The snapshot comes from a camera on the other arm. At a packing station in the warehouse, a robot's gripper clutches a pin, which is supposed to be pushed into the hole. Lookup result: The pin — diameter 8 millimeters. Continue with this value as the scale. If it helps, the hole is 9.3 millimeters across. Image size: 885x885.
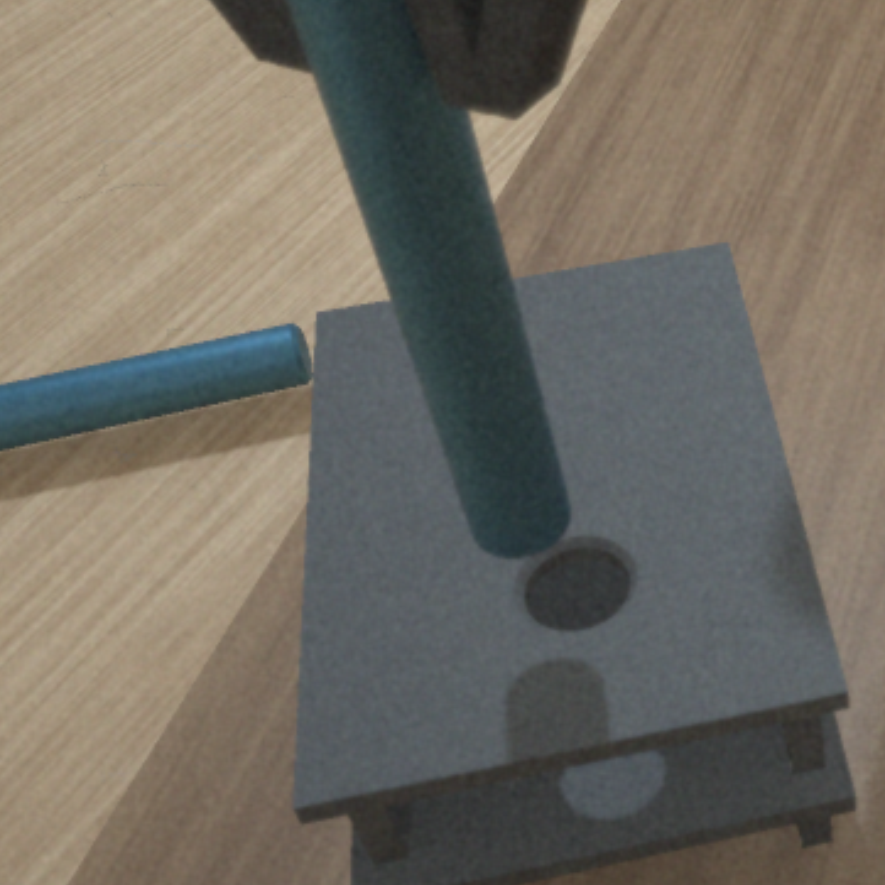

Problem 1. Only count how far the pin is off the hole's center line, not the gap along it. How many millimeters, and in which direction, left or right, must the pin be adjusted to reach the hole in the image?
2.8 mm, right
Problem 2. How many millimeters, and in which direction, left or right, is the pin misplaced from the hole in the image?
2.8 mm, left
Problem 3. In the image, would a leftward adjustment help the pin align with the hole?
No
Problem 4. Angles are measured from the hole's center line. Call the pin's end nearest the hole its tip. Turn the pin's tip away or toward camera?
toward
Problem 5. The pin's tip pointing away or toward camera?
away
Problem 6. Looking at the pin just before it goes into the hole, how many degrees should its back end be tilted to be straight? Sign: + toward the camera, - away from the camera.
-4°
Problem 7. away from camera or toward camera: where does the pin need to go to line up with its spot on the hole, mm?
away from camera, 2.5 mm
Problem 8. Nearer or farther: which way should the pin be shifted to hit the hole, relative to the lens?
Farther
